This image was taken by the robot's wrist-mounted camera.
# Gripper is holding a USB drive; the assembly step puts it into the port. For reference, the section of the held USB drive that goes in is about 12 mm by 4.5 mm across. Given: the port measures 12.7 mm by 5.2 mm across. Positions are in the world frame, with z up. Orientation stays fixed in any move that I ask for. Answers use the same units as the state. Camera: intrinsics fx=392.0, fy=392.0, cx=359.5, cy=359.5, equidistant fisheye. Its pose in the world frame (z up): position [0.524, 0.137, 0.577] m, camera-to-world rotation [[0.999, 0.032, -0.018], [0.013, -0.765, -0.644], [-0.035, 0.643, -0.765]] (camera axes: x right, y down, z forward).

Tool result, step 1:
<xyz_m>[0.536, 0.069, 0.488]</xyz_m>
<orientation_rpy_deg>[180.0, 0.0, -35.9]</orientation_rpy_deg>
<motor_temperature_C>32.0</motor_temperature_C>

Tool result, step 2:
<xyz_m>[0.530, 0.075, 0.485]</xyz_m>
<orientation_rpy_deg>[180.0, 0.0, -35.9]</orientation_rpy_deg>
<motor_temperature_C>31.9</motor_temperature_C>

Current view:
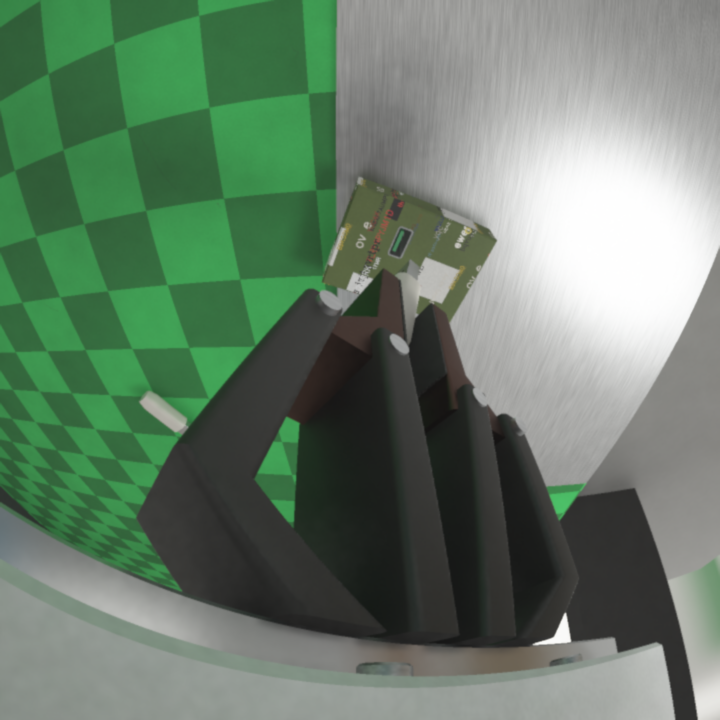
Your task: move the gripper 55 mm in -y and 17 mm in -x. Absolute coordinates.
[0.513, 0.020, 0.485]
